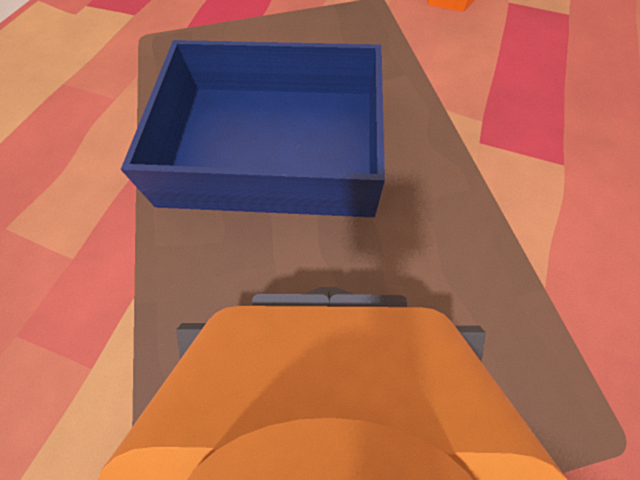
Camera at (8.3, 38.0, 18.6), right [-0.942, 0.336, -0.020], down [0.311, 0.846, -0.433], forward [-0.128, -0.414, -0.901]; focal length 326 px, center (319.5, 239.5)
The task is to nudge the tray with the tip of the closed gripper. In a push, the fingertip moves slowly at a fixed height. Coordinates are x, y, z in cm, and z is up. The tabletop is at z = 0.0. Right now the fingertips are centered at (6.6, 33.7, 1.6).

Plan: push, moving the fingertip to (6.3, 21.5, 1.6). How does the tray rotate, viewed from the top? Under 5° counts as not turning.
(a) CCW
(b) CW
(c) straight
c

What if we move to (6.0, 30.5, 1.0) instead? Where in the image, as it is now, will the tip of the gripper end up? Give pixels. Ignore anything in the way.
(320, 249)

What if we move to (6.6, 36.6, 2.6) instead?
(350, 351)

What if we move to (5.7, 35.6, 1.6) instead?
(358, 328)

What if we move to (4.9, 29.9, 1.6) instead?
(334, 231)

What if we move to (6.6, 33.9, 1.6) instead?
(330, 304)
